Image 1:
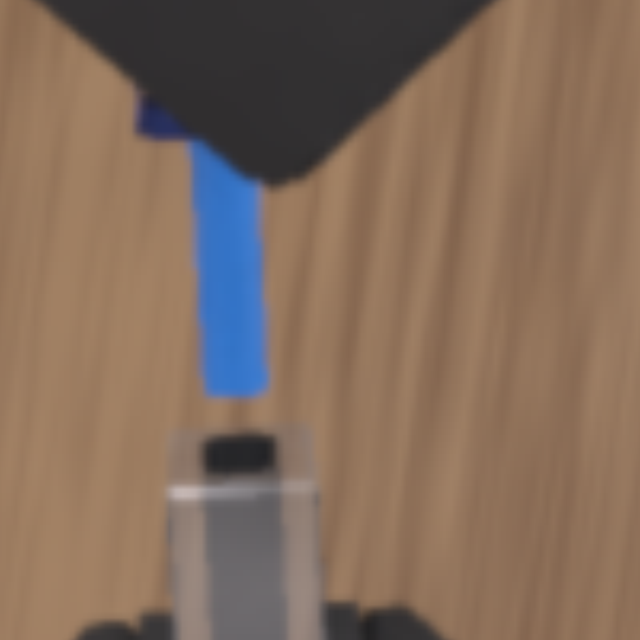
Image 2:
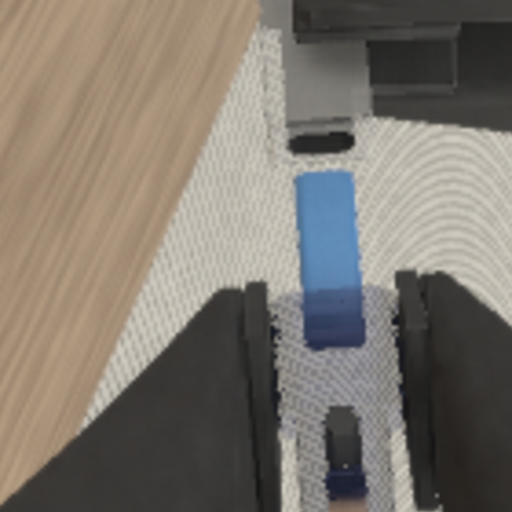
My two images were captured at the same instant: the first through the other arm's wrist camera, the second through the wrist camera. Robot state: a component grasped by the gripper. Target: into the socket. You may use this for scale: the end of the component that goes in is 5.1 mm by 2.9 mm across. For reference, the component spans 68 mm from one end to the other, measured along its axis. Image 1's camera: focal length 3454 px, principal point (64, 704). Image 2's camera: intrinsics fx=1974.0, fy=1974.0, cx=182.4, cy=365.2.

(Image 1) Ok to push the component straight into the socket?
Yes. It's lined up and straight, so push it straight in.
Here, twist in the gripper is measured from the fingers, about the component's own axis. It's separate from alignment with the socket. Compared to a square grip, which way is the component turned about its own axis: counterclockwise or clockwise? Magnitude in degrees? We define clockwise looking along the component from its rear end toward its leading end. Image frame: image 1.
0°
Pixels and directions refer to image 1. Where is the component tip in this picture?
(235, 380)
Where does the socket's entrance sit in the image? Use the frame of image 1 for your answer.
(239, 453)
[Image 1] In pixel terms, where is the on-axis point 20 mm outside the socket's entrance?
(216, 23)
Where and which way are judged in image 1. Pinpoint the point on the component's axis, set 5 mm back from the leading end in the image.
(230, 275)
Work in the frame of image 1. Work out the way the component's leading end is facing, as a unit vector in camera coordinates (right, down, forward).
[0.07, 0.92, 0.39]
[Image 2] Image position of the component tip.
(323, 179)
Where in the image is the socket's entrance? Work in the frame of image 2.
(321, 144)
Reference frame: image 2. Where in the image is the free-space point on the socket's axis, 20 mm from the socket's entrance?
(336, 351)
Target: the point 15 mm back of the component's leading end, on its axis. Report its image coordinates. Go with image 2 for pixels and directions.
(335, 335)
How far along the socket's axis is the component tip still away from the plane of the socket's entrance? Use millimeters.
4 mm
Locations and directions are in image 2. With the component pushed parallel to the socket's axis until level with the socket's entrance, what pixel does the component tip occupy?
(321, 144)
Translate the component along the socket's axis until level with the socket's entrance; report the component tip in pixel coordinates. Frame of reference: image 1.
(239, 453)
